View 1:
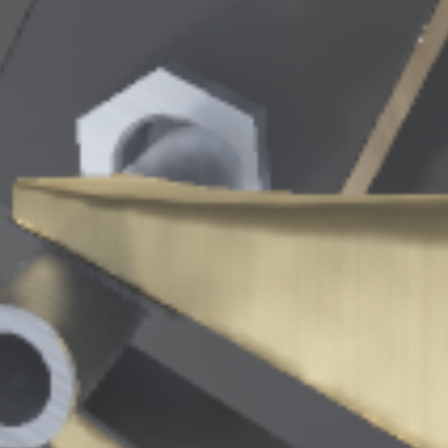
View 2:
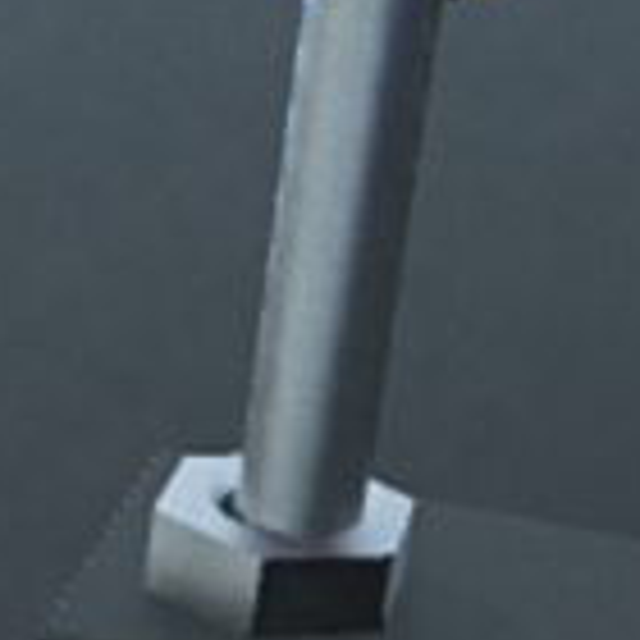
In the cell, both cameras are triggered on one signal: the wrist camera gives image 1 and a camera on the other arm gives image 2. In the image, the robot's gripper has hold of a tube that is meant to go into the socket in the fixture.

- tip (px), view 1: [195, 174]
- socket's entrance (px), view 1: [168, 170]
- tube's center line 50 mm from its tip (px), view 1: [101, 275]
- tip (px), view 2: [300, 508]
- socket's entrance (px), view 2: [287, 504]
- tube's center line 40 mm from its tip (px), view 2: [360, 97]
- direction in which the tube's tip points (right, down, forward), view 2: [-0.18, 0.93, 0.31]
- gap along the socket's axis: 1.3 mm
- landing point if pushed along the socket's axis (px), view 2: [298, 521]
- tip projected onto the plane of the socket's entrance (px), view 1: [197, 172]
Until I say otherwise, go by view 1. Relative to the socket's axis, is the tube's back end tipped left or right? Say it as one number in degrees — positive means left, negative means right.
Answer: 0.1
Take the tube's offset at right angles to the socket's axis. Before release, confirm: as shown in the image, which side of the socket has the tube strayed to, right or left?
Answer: Right
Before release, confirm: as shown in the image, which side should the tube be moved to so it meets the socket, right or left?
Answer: Left
